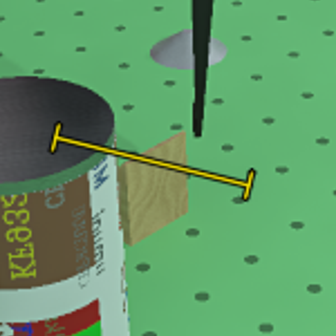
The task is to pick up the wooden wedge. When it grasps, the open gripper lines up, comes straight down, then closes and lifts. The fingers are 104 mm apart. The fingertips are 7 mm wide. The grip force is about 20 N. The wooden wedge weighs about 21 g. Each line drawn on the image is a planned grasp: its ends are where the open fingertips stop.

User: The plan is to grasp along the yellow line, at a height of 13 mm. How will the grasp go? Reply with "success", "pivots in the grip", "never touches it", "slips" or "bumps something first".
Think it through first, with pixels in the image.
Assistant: Open fingertips: (55, 137) and (248, 185)
Way in: clear.
Between the pads: nothing. They close 2 mm to the side of it.
Answer: never touches it
